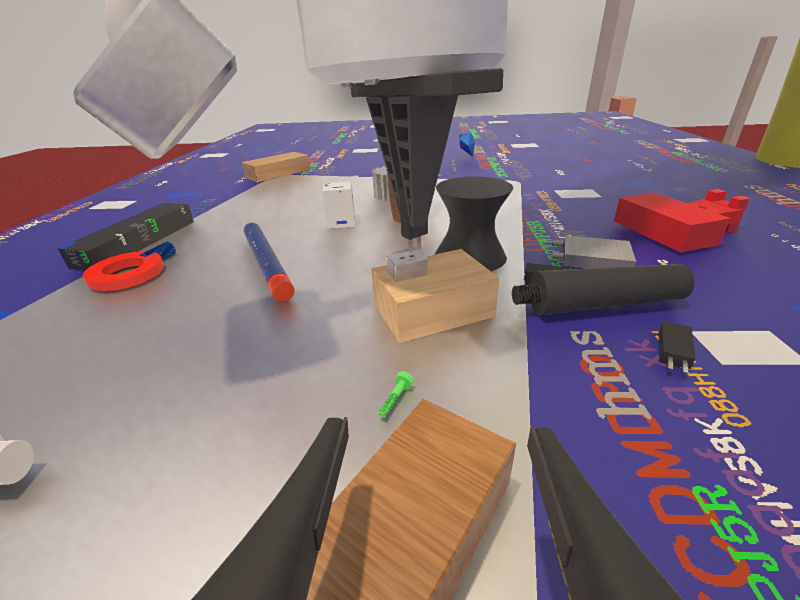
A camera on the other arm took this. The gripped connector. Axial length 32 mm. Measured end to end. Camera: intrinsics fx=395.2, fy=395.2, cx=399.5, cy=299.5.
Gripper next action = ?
Turn the gripped connector 14.5 degrees clockwise, as seen from its upper end. Move the gripped connector 3.9 mm left and 2.4 mm to the near side. Then slide it straight in.
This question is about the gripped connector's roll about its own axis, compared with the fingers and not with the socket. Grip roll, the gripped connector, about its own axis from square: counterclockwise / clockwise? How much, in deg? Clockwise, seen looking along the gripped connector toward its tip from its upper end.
Can't tell exactly from this view: probably between 7.0 degrees counterclockwise and 42.0 degrees counterclockwise. I'd look again from closer, or from another side.
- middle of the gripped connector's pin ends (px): (415, 250)
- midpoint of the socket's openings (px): (407, 256)
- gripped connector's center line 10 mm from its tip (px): (414, 231)
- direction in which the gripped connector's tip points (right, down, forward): [0.04, 0.84, 0.54]
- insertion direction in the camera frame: [0.04, 0.85, 0.53]
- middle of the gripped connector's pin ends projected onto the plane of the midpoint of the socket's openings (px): (415, 254)
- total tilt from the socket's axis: 0.8 degrees
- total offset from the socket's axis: 4.6 mm
